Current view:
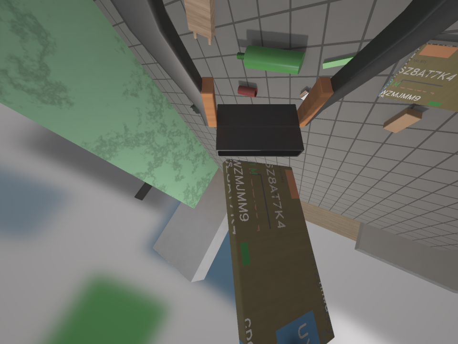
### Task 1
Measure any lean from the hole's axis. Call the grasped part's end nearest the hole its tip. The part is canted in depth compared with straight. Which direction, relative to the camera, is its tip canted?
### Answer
Toward the camera
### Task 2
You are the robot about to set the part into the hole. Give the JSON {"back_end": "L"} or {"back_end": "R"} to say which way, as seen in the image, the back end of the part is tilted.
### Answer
{"back_end": "R"}
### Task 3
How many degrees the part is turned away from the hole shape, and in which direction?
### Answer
28.2° clockwise
